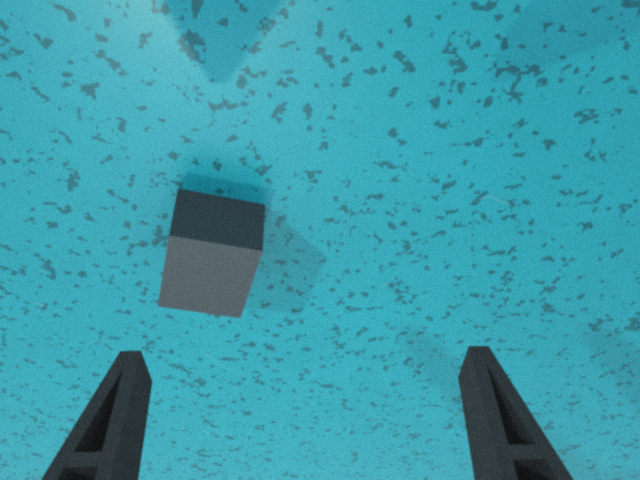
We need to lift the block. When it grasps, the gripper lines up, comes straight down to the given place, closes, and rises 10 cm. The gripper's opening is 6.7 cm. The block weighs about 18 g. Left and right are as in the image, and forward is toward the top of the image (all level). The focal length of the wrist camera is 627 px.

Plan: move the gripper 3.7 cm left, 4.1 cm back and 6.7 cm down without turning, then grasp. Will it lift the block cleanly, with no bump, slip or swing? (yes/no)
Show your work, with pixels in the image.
Open fingertips: [93, 253] and [296, 251]
Their height above the table: 0.6 cm
Way in: clear.
The fingers overlap it by 1.4 cm from their tips.
Width at the pads: 3.1 cm
Once gripped, the pads press on it head-on.
Weight: about 18 g
Center of mass: [210, 256], 0.3 cm horizontally from the middle of where it's gripped
The pads can hold that.
Answer: yes

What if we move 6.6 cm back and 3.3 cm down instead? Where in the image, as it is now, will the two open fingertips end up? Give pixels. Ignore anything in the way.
[204, 383] and [411, 380]

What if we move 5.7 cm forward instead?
[65, 160] and [528, 158]

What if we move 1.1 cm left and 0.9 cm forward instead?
[80, 345] and [413, 340]

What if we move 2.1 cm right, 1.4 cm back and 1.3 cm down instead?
[254, 347] and [530, 343]
